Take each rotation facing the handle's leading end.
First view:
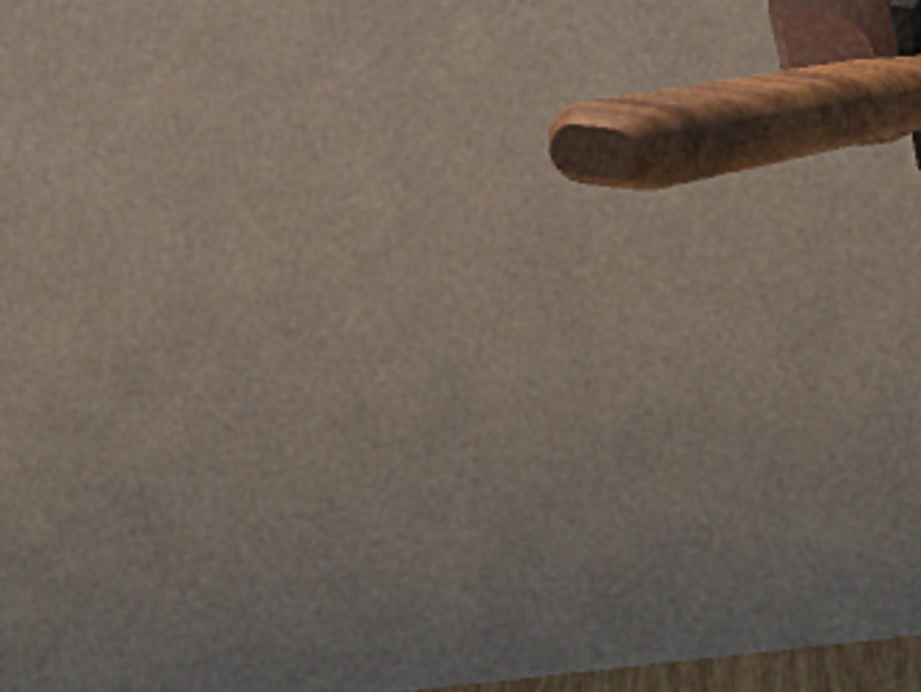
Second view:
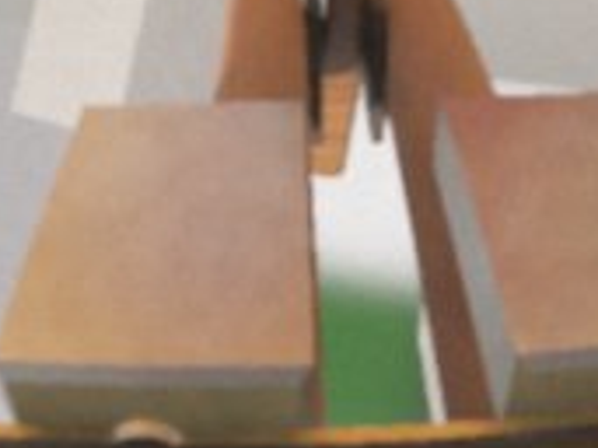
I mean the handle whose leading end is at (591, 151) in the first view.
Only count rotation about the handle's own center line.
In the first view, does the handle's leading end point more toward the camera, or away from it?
Toward

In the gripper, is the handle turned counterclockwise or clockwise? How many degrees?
Counterclockwise, 5 deg
